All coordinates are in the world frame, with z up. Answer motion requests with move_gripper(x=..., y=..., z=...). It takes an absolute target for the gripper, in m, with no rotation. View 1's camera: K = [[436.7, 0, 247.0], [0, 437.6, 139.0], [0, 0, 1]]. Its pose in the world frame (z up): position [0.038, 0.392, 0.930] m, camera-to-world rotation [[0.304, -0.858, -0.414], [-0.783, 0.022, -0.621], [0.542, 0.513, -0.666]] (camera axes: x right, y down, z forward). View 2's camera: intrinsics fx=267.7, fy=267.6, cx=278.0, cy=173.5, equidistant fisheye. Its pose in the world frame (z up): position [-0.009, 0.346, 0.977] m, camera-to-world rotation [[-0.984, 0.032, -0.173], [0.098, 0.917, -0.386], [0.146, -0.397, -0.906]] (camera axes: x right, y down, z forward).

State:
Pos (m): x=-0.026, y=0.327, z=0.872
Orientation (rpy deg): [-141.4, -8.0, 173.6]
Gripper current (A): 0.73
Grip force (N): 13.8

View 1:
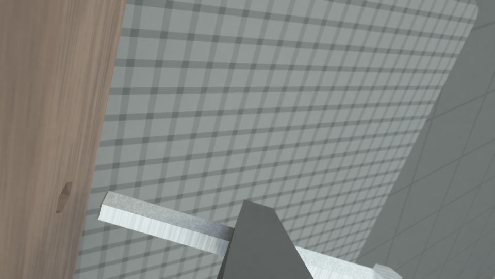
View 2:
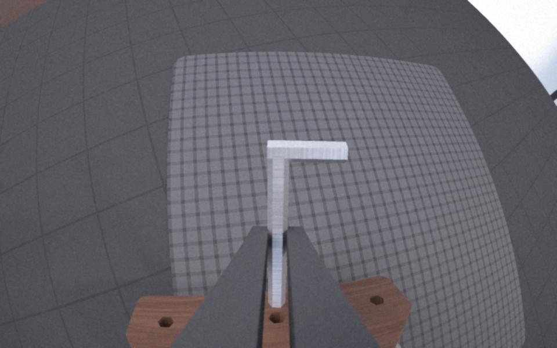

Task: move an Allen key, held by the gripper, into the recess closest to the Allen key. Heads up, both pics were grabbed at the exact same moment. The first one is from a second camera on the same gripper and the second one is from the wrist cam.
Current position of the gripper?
x=-0.026, y=0.327, z=0.872
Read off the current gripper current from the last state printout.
0.73 A
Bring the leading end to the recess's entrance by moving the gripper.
move_gripper(x=-0.026, y=0.334, z=0.868)
